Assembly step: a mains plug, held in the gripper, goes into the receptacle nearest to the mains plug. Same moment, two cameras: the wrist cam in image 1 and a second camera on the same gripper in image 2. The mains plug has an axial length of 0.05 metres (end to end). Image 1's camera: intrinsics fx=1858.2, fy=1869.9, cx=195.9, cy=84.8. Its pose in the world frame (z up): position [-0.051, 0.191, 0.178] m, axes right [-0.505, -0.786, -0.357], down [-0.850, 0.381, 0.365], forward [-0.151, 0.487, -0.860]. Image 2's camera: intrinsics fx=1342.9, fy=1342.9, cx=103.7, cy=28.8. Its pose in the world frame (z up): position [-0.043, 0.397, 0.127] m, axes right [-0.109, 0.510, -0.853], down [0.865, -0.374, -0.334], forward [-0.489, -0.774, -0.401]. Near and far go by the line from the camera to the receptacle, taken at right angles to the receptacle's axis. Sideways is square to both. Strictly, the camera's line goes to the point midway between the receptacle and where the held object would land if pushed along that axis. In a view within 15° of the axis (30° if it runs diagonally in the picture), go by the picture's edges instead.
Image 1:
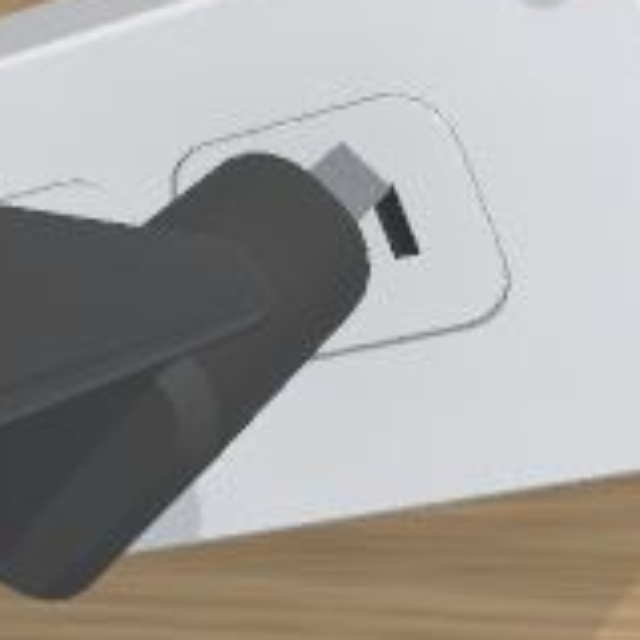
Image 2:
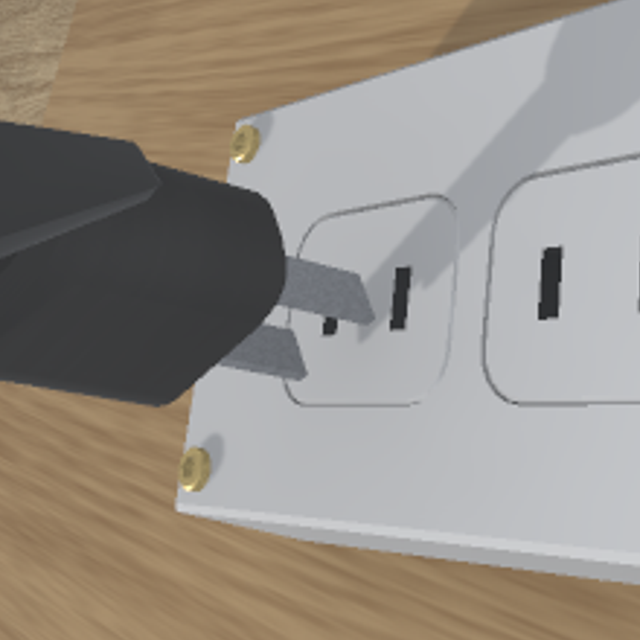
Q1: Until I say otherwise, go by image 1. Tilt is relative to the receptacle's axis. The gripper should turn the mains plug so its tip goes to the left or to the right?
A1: So the tip goes to the left.

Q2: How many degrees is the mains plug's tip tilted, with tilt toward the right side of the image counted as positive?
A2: 7°

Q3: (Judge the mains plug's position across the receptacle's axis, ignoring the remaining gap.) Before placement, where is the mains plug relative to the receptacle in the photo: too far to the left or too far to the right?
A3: It's too far to the left.

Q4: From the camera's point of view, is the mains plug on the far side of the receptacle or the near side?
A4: The near side

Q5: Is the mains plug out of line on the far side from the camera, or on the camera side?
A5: On the camera side, 3.7 mm.

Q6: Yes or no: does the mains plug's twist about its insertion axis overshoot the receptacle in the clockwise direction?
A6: No

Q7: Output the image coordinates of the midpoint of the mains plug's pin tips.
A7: (324, 210)

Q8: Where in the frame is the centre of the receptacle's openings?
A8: (335, 235)

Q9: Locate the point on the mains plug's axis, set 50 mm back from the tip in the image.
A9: (49, 462)

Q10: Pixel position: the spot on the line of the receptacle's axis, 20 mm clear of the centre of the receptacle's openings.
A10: (268, 334)

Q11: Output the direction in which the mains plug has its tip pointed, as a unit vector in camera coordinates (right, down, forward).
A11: [0.46, -0.31, 0.84]

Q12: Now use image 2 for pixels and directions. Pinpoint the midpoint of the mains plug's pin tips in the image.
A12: (331, 328)

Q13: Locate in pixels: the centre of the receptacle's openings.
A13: (365, 302)

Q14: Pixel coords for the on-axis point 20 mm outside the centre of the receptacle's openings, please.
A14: (231, 258)

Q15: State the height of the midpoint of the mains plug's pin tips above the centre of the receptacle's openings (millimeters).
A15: 3.4 mm

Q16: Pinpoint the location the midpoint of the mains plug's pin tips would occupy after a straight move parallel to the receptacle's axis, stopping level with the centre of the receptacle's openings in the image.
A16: (353, 335)

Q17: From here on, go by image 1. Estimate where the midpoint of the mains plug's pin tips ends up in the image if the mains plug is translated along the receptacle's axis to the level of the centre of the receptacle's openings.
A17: (334, 195)
